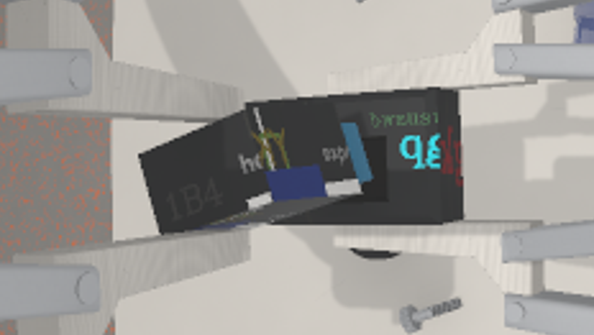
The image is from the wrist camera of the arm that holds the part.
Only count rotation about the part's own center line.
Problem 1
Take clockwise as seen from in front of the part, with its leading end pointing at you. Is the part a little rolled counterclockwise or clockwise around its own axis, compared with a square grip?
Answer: Clockwise
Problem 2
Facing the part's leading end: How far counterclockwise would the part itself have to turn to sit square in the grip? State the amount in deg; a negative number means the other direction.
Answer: +15
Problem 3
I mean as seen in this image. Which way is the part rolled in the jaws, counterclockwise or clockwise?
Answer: Counterclockwise
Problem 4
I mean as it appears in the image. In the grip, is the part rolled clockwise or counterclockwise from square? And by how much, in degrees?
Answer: 15° counterclockwise
